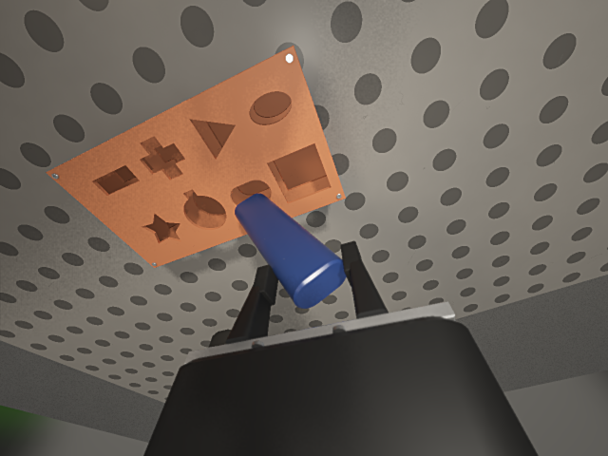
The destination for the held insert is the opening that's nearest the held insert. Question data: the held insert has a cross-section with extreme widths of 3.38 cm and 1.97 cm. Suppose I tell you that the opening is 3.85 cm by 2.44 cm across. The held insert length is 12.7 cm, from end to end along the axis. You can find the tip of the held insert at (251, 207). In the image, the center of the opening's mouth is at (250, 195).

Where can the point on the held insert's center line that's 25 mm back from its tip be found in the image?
(259, 216)

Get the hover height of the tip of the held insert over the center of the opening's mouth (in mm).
8.3 mm

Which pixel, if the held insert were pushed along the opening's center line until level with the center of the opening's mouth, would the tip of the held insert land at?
(252, 202)

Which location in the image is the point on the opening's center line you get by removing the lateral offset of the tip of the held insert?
(249, 199)

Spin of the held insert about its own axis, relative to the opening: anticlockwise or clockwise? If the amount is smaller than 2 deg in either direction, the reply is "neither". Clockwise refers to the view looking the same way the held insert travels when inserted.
neither

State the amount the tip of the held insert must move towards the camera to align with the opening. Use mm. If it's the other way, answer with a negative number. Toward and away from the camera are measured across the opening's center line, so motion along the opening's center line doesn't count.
7.0

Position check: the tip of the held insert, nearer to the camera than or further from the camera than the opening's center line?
Further

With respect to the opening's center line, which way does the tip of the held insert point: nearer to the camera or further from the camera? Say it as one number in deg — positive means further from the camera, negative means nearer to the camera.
19

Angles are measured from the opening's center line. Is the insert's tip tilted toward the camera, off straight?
No.

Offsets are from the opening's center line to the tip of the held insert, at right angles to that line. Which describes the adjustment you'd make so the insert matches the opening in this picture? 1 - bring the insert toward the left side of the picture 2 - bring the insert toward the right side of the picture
1

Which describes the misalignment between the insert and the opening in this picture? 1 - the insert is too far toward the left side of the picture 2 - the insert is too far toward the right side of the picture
2
